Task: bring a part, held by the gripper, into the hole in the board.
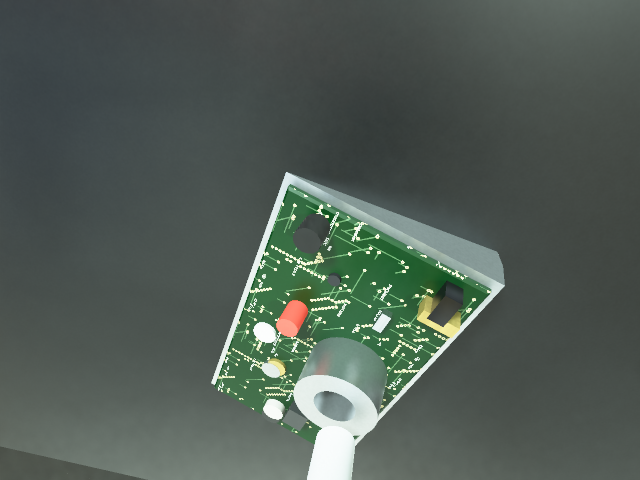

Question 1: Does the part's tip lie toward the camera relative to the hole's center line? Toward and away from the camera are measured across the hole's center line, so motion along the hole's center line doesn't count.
No
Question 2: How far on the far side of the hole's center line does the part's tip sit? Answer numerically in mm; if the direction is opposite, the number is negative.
6.1
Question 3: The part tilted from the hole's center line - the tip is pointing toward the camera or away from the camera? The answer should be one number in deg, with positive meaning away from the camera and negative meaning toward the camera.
13
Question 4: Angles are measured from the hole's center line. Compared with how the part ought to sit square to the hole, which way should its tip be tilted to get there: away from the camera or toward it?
Toward it
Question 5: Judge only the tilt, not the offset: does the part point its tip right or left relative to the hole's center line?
Left
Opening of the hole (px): (334, 406)
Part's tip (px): (335, 441)
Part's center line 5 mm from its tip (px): (333, 456)
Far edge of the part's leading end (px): (331, 455)
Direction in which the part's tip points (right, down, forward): [0.17, -0.32, 0.93]
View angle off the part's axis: 47°
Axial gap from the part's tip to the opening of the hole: 6.1 mm
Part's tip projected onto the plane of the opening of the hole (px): (341, 422)
